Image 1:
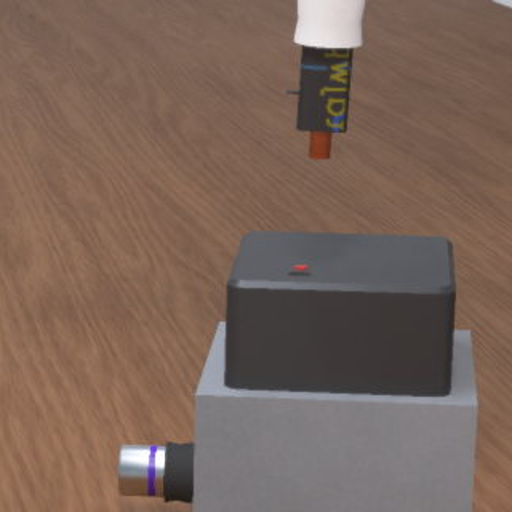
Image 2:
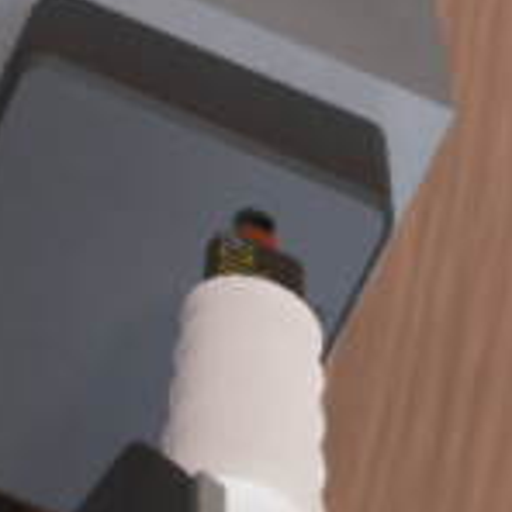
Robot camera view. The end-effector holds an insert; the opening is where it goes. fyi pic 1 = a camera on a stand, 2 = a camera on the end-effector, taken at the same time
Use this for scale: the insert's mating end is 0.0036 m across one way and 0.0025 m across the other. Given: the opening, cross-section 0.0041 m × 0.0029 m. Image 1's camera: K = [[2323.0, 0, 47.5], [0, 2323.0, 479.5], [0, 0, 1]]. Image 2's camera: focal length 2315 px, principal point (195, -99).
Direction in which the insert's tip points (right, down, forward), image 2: [0.05, -0.20, 0.98]
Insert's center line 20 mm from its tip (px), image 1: (328, 36)
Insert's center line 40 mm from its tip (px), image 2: (244, 451)
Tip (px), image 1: (319, 157)
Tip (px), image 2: (256, 242)
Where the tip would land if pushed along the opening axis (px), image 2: (260, 142)
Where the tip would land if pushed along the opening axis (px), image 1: (314, 284)
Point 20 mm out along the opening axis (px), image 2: (249, 325)
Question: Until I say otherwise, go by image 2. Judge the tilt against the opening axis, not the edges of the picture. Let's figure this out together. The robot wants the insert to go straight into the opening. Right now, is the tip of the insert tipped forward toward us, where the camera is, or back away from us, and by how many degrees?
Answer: Back away from us, 5 degrees.
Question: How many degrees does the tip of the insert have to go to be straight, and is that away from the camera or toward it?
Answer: 5°, toward the camera
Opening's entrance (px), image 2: (253, 224)
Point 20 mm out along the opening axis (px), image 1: (303, 157)
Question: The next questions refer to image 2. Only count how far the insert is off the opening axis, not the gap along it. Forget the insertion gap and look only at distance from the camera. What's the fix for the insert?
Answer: Move it away from the camera.
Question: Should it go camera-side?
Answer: No.
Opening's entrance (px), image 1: (299, 274)
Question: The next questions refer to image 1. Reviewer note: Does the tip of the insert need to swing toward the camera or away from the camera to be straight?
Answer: The tip needs to swing 5° toward the camera.
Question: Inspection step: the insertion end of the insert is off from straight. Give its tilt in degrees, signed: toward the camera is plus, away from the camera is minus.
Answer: -5°
